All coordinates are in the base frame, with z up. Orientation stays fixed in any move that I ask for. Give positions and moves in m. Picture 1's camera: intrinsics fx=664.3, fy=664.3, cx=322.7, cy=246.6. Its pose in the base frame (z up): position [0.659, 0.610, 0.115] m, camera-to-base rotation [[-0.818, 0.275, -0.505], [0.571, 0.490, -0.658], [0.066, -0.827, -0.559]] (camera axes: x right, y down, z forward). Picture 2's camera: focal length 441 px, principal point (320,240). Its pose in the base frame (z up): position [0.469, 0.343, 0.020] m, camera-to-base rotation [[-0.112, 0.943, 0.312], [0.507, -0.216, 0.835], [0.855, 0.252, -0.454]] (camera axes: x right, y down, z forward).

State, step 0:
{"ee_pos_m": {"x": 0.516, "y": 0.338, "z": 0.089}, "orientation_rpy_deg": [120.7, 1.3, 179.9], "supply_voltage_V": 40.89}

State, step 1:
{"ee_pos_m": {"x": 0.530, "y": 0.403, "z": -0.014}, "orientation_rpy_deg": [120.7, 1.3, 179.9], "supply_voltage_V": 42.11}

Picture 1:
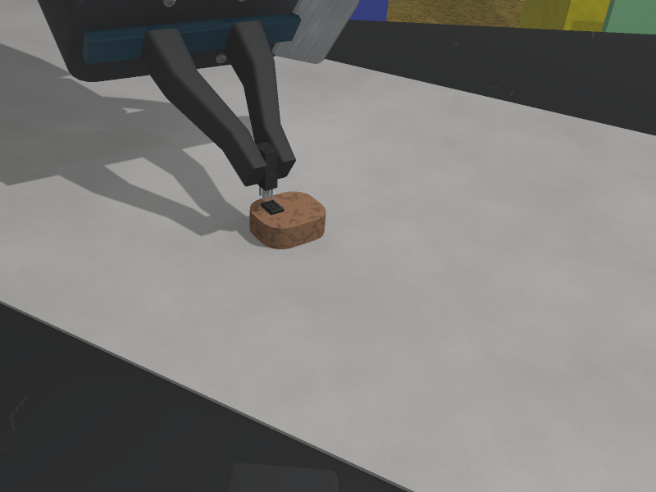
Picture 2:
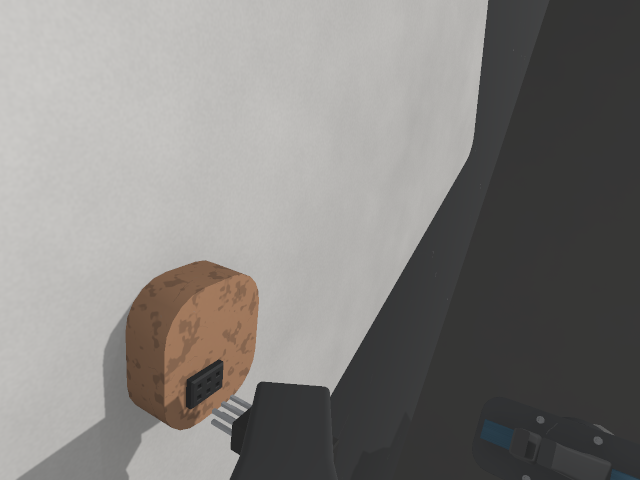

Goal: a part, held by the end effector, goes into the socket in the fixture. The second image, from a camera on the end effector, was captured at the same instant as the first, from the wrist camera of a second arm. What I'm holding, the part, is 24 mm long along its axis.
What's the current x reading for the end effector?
0.530 m
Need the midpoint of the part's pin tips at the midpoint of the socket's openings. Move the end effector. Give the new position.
{"x": 0.527, "y": 0.404, "z": -0.018}
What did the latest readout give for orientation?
[120.7, 1.3, 179.9]
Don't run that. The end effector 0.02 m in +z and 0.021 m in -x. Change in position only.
{"x": -0.021, "y": 0.000, "z": 0.020}
